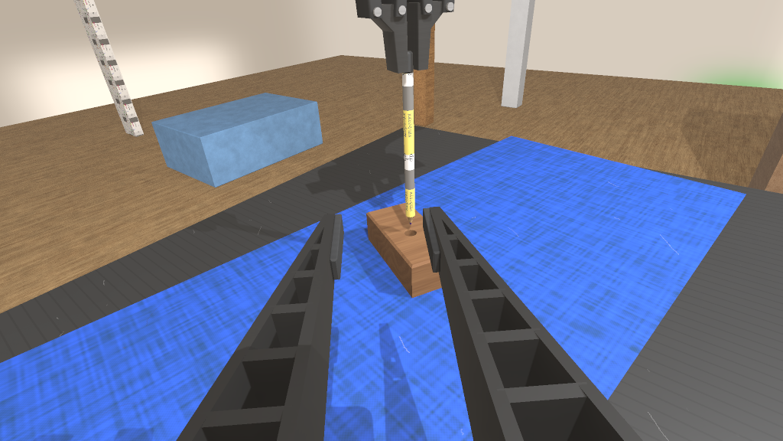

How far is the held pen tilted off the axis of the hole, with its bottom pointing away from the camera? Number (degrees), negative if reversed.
0
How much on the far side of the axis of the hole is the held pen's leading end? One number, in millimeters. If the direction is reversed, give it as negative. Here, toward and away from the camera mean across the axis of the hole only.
0
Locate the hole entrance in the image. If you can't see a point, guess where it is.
(410, 232)
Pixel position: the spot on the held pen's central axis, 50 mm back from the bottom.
(409, 164)
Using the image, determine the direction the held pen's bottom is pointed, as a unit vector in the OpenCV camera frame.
[0.04, 0.86, 0.51]
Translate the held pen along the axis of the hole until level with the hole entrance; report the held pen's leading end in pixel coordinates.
(410, 233)
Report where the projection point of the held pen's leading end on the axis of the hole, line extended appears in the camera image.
(410, 224)
